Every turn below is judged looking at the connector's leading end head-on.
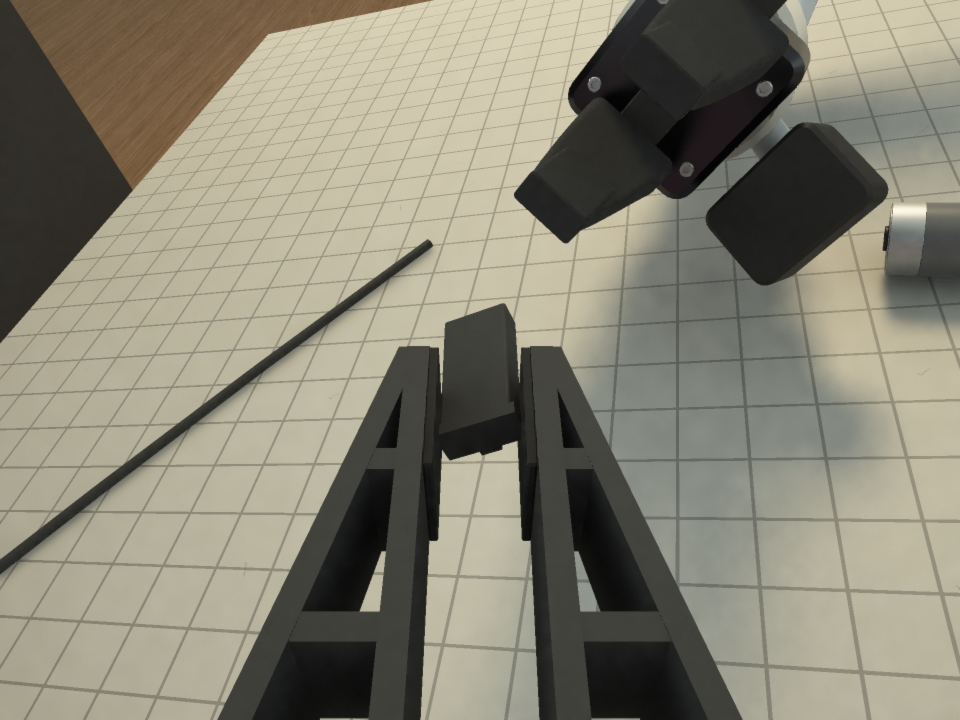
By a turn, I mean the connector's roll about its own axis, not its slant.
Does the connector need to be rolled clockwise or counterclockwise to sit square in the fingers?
counterclockwise
